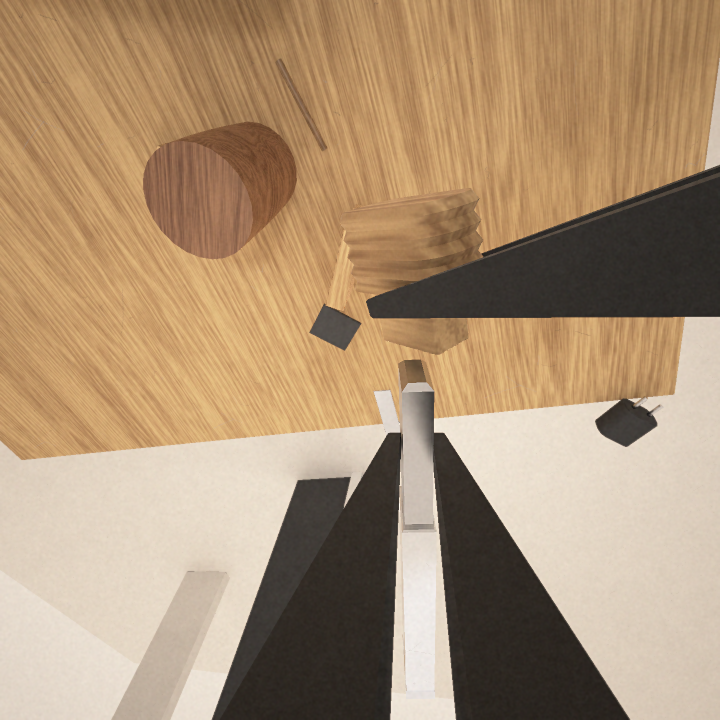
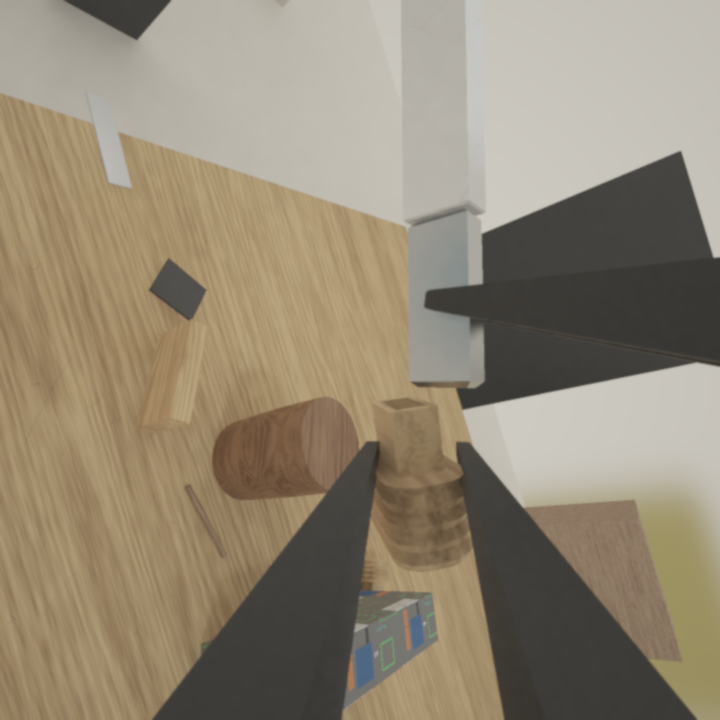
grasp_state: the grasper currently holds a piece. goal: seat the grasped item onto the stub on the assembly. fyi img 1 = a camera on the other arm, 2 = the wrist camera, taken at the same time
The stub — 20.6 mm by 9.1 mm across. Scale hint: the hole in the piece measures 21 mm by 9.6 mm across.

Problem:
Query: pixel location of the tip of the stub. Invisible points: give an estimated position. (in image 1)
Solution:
(414, 370)

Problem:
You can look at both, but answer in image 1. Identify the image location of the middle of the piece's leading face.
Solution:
(424, 339)

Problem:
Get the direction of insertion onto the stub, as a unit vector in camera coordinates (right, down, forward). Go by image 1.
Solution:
[0.06, 0.92, 0.39]

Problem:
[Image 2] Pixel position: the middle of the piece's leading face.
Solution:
(402, 403)

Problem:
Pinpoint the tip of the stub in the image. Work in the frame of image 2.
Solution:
(446, 387)

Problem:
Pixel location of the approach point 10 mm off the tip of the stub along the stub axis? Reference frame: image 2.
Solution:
(446, 420)

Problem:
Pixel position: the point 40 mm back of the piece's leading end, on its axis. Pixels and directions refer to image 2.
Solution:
(416, 526)

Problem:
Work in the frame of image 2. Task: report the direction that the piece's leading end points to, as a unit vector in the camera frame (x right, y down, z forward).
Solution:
[-0.12, -0.99, -0.05]

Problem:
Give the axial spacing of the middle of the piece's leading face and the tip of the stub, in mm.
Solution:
4.9 mm

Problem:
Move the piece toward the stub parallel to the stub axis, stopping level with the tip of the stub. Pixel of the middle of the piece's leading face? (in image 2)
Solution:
(401, 387)

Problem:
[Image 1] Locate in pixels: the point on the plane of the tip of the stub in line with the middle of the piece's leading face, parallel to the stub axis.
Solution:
(424, 353)

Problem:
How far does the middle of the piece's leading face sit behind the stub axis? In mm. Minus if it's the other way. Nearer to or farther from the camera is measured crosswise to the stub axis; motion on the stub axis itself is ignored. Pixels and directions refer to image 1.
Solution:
+13.6

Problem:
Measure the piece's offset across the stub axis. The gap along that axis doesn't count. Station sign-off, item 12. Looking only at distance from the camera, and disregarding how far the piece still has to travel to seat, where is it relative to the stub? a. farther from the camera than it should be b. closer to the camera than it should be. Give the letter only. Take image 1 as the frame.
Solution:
a

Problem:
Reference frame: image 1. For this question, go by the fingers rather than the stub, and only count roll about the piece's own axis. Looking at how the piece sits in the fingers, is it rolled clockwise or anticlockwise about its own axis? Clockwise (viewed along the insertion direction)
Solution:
clockwise

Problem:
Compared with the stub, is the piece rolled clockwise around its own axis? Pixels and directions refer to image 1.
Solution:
no

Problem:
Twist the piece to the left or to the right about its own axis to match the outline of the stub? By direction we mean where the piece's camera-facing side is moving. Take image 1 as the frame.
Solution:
left

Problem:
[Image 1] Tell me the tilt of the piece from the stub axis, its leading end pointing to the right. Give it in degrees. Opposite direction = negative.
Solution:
+9

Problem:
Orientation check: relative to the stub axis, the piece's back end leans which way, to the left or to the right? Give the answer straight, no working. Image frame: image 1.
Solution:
left

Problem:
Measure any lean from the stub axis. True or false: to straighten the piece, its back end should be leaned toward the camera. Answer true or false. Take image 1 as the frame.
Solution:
false

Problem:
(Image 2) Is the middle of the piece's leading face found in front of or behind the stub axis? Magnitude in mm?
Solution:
behind, 3.4 mm
